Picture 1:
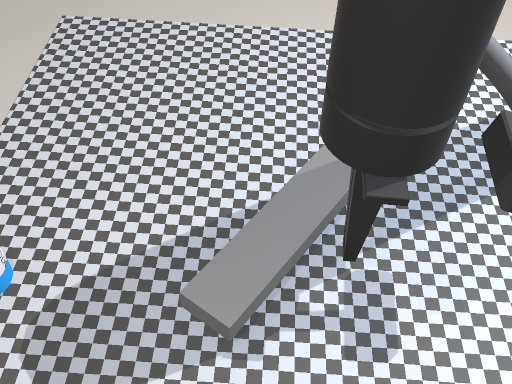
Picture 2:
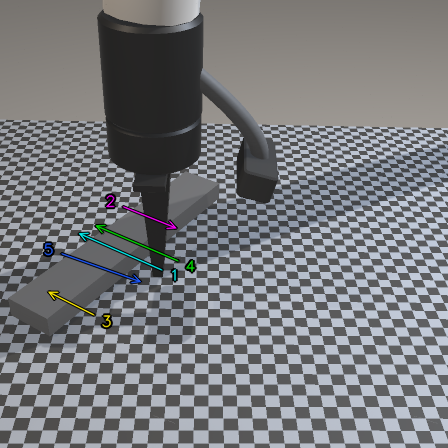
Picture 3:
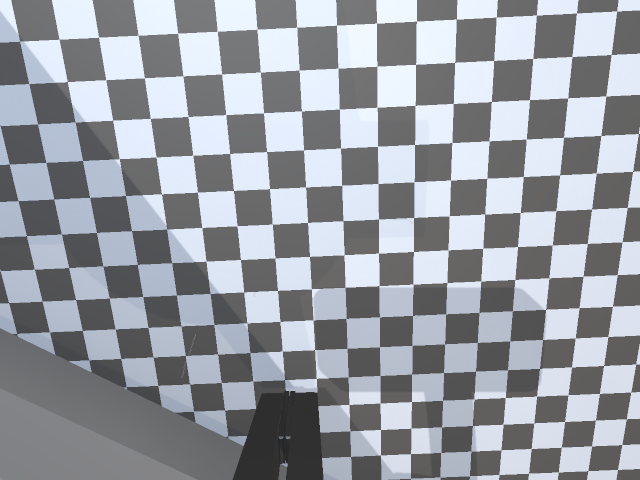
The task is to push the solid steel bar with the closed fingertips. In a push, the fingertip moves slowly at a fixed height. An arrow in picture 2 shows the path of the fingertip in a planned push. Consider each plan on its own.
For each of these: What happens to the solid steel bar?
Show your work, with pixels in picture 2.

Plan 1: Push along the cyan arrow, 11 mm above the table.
Center of mass: (128, 241)
Path: (161, 270) to (79, 233)
Looking along the push, its line passes 18 mm left of the center of mass.
Pushing on the left turns it clockwise.
Answer: It slides, and turns clockwise by about 30° (seen from above).

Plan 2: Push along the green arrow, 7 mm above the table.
Center of mass: (128, 241)
Path: (178, 260) to (96, 225)
Looking along the push, its line passes 5 mm right of the center of mass.
Pushing on the right turns it counterclockwise.
Answer: It slides, and turns counterclockwise by about 30° (seen from above).

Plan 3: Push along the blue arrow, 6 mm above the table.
Center of mass: (128, 241)
Path: (61, 253) to (140, 281)
Looking along the push, its line passes 41 mm right of the center of mass.
Pushing on the right turns it counterclockwise.
Answer: It slides, and turns counterclockwise by about 30° (seen from above).
